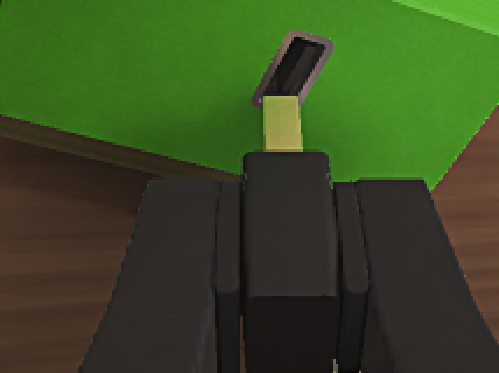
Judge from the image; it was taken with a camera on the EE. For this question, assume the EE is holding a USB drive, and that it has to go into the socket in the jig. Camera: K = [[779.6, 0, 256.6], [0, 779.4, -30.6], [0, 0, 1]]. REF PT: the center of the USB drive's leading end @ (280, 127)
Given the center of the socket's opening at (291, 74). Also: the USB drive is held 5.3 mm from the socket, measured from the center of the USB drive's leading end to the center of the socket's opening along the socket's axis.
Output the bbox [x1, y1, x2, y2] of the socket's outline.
[258, 35, 327, 110]

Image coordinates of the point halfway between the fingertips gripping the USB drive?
(285, 223)

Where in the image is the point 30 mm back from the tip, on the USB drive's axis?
(291, 340)

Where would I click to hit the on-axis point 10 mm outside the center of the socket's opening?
(299, 126)

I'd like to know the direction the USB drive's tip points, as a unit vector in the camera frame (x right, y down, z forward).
[-0.01, -0.55, 0.83]

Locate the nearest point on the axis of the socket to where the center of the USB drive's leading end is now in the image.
(295, 100)

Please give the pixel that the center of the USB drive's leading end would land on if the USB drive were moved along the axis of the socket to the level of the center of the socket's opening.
(277, 100)

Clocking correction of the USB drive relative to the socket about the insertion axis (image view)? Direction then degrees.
CW 23 deg

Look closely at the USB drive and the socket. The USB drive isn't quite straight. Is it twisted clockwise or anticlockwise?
anticlockwise

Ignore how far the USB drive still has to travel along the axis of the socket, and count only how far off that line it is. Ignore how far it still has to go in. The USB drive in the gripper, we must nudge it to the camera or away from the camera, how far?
To the camera, 4.5 mm.

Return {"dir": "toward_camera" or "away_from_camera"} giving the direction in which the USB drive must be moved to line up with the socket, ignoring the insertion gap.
{"dir": "toward_camera"}

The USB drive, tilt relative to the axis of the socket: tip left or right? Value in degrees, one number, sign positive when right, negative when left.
3
